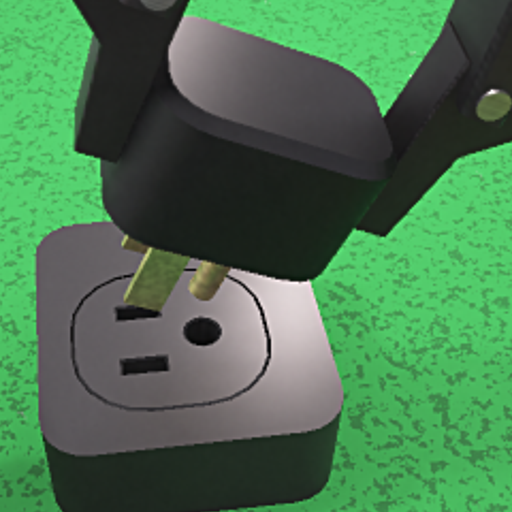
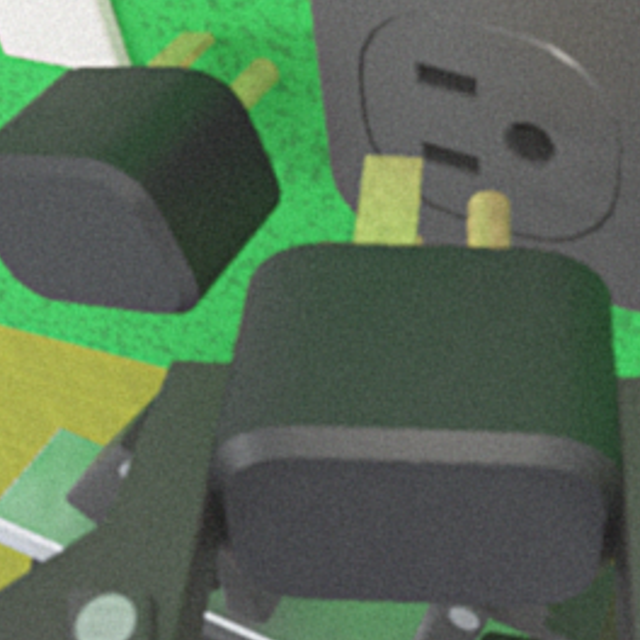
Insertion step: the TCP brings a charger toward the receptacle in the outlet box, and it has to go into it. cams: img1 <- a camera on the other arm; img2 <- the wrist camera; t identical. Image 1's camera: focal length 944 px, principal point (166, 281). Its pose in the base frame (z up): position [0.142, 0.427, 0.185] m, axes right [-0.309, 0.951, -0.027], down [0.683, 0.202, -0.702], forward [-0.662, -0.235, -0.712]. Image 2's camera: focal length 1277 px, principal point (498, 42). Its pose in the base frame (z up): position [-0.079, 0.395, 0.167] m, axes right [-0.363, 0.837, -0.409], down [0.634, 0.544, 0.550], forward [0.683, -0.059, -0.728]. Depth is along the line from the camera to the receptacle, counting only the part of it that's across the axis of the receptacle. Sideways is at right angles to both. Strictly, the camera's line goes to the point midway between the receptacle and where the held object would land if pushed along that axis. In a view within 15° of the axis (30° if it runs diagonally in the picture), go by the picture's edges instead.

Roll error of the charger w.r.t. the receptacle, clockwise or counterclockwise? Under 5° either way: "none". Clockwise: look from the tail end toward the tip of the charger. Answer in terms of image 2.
none
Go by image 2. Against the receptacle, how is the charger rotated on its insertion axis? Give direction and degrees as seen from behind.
Clockwise 3°
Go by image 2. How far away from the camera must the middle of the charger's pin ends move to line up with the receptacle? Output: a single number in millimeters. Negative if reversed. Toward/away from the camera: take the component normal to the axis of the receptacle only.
-0.1
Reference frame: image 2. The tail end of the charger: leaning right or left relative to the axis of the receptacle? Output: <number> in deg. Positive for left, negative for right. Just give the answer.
-22
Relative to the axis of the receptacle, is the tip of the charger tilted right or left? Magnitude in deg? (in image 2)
22° left
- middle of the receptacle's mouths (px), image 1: (169, 334)
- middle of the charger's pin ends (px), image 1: (168, 284)
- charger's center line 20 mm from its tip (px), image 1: (216, 199)
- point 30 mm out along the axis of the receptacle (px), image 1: (164, 207)
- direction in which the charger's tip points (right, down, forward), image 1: [-0.37, 0.66, 0.66]
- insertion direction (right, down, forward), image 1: [0.03, 0.70, 0.71]
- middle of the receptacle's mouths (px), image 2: (485, 131)
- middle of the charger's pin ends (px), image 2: (439, 200)
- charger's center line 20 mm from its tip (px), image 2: (429, 340)
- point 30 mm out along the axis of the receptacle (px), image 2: (368, 301)
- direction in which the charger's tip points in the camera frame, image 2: [0.02, -0.63, 0.78]
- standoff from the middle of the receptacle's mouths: 13.1 mm
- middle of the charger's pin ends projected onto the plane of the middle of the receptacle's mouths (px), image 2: (486, 133)
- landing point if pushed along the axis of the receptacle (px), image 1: (170, 335)
